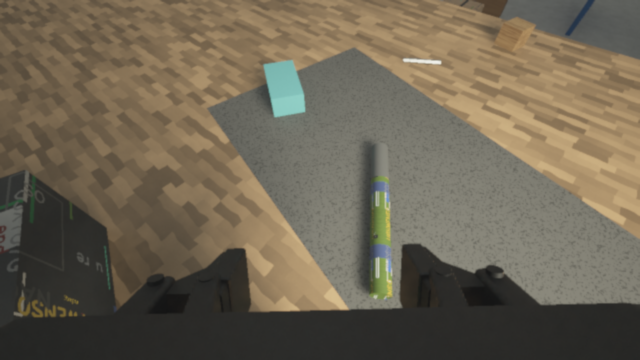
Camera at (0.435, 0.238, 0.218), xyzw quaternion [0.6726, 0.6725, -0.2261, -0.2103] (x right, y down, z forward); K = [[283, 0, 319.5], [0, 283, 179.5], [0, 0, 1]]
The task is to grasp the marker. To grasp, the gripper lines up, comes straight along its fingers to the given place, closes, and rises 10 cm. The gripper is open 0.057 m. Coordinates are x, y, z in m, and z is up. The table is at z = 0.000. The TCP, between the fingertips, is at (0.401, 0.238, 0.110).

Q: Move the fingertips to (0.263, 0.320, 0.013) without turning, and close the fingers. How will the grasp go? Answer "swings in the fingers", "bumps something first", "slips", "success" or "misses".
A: bumps something first

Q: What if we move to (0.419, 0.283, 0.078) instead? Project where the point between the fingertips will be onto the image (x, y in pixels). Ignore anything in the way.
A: (431, 341)

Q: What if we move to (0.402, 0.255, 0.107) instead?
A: (369, 278)
